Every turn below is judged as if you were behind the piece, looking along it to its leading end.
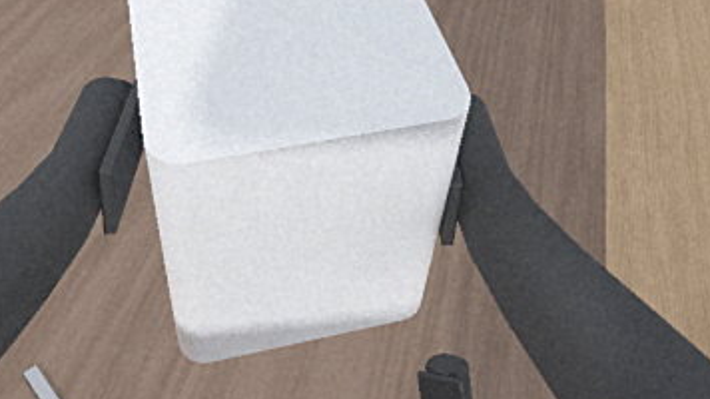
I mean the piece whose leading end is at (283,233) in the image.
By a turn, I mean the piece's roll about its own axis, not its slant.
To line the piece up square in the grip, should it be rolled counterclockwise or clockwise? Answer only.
clockwise
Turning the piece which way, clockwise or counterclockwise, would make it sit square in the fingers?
clockwise
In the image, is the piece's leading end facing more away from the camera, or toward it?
away
